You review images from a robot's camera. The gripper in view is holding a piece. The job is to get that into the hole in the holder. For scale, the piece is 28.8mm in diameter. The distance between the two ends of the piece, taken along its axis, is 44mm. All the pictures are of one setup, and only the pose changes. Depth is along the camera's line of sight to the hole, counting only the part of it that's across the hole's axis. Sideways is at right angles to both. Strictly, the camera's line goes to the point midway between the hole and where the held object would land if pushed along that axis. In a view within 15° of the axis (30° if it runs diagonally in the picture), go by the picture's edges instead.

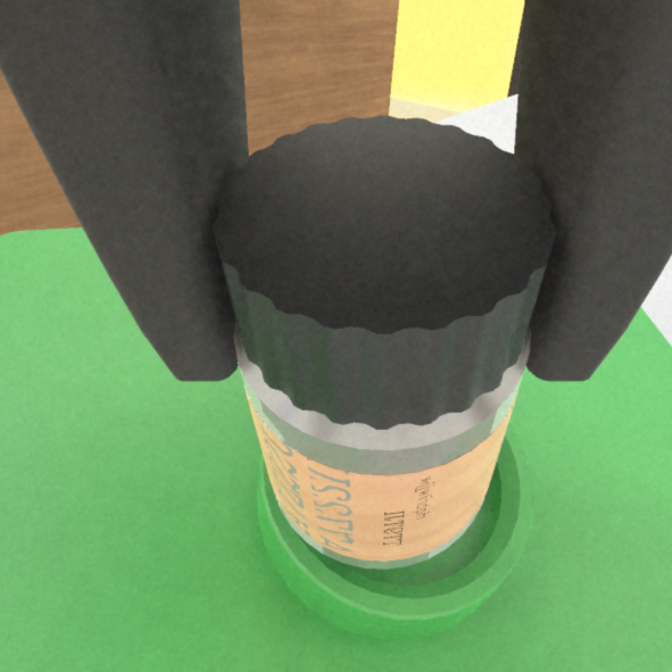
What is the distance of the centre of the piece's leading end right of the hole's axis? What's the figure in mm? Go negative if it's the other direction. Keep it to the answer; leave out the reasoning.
-2.8
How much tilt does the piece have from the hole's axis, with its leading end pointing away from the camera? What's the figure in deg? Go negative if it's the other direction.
4
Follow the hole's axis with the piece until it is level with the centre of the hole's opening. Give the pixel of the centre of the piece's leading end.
(376, 467)

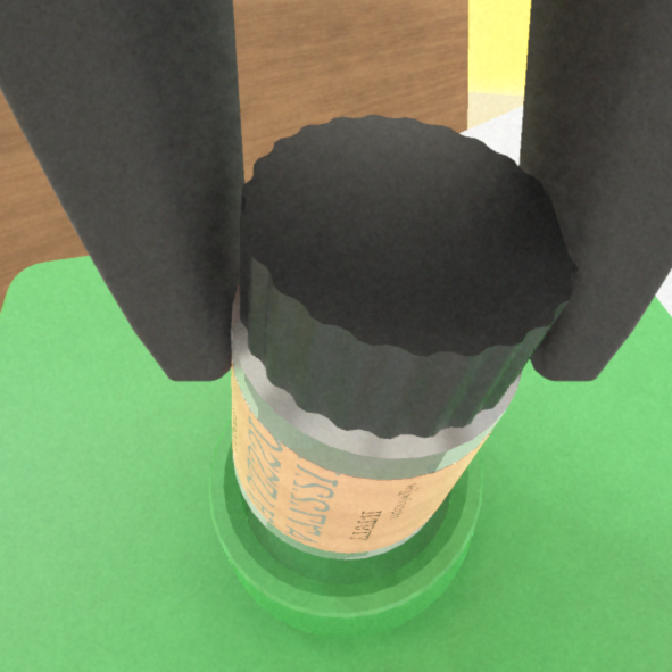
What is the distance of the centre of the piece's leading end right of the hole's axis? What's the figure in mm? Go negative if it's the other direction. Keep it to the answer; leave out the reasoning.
-0.5
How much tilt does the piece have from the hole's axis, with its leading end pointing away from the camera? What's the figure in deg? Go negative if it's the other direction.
4
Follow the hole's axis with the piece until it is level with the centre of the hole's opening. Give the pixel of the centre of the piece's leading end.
(343, 465)

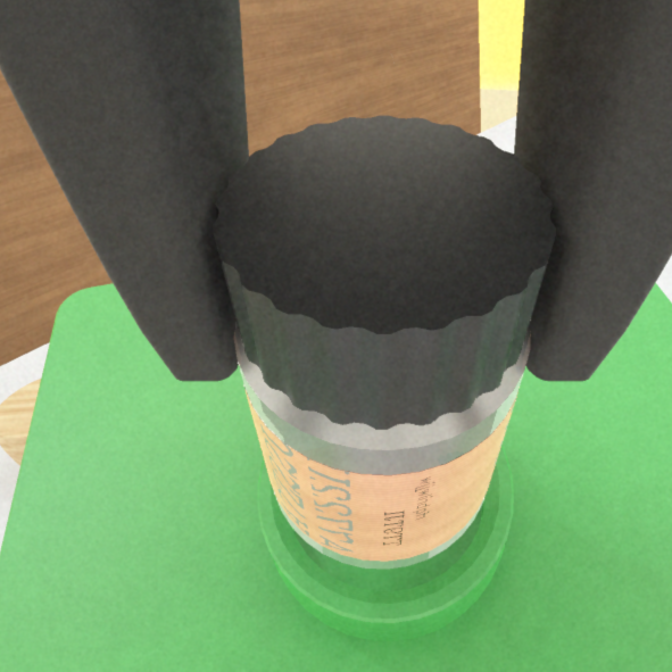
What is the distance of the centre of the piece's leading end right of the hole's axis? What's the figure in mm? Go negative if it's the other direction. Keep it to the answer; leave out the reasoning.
-0.5
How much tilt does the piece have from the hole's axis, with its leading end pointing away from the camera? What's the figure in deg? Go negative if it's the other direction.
0
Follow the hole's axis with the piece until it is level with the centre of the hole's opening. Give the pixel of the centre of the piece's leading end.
(381, 494)

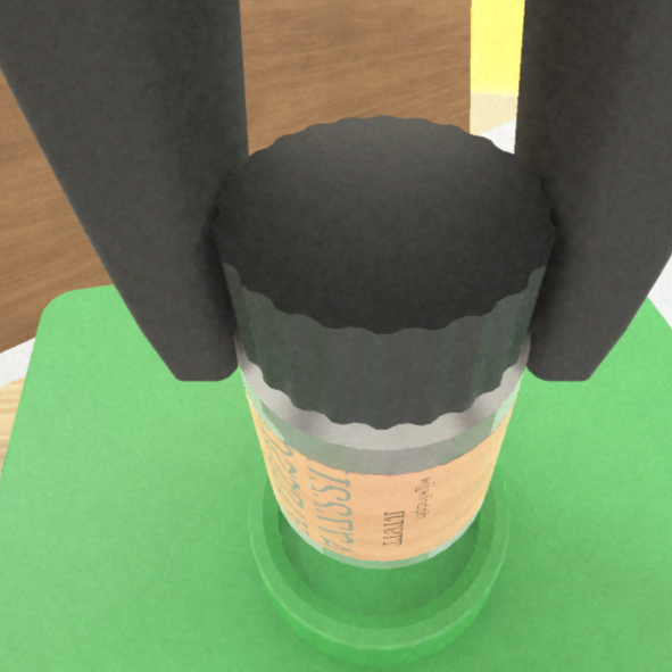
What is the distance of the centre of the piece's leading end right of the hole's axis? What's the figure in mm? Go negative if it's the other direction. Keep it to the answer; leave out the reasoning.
0.0
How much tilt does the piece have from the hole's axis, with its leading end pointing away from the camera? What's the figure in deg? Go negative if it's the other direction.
0
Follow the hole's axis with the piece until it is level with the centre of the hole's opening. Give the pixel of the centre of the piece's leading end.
(378, 495)

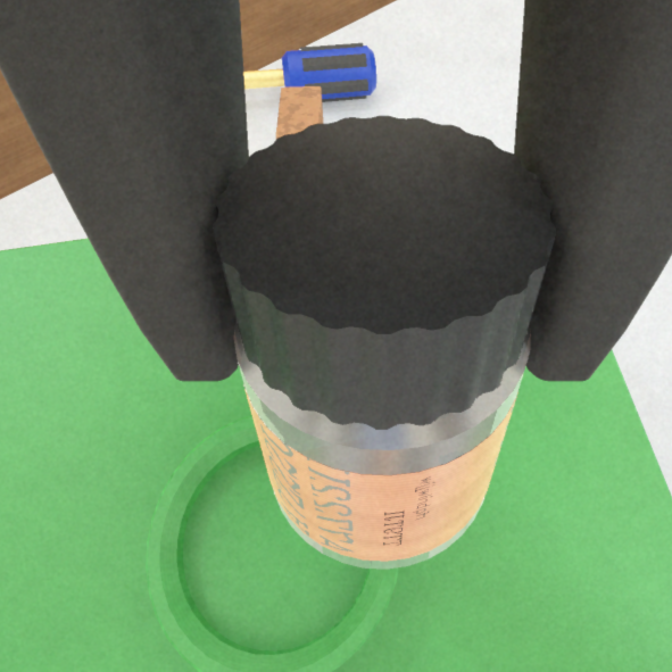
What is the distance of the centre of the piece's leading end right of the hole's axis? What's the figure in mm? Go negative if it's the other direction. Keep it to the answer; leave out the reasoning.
14.7
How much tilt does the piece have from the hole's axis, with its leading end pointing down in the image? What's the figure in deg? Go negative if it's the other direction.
19
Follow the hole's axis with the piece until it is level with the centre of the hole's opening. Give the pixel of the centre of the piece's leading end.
(372, 475)

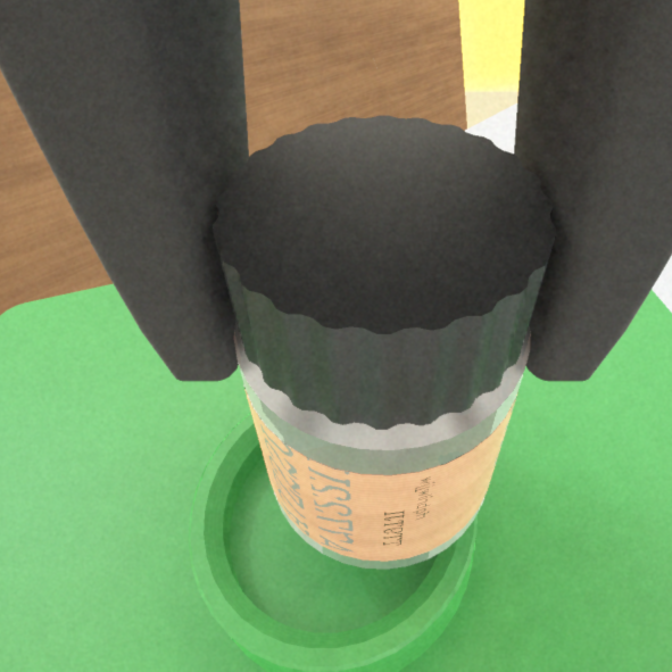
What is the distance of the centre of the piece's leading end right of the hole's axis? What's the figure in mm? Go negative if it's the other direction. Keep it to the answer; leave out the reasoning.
7.2
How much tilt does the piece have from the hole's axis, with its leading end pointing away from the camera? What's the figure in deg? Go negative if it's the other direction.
1
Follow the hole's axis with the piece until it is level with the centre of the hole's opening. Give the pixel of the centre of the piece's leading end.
(381, 470)

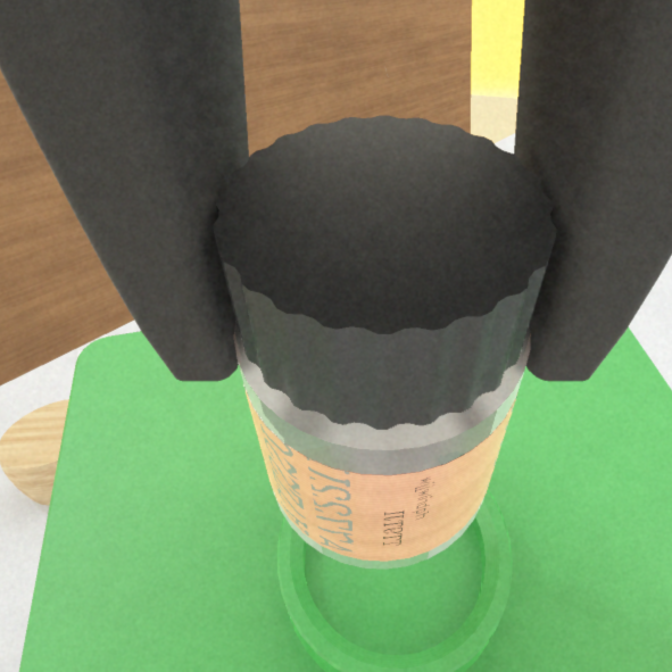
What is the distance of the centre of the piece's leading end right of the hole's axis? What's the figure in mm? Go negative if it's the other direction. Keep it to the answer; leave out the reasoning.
-2.8
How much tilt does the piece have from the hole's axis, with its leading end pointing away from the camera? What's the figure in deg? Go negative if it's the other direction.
0
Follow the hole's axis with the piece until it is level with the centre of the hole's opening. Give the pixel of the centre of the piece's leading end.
(377, 534)

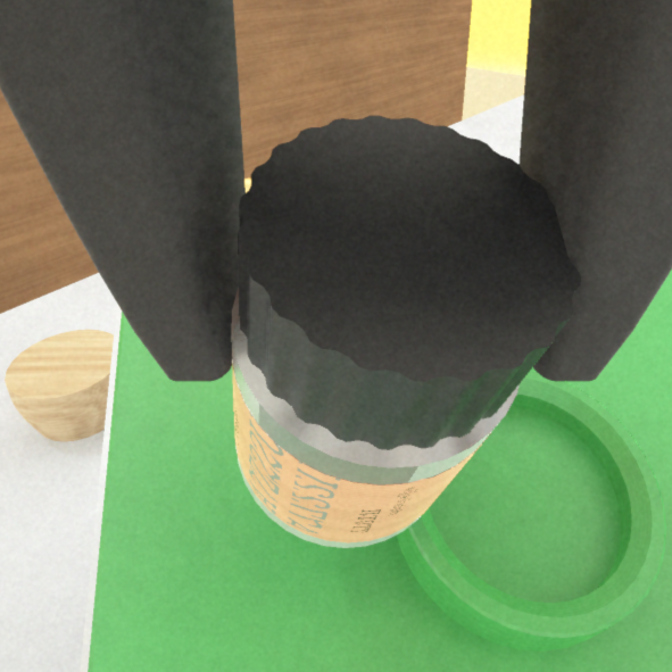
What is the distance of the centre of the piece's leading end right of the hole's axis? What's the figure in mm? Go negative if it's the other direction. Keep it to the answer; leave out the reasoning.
-26.2
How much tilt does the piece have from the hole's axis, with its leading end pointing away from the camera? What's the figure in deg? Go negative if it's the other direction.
1
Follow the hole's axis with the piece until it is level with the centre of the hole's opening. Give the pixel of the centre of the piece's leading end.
(341, 455)
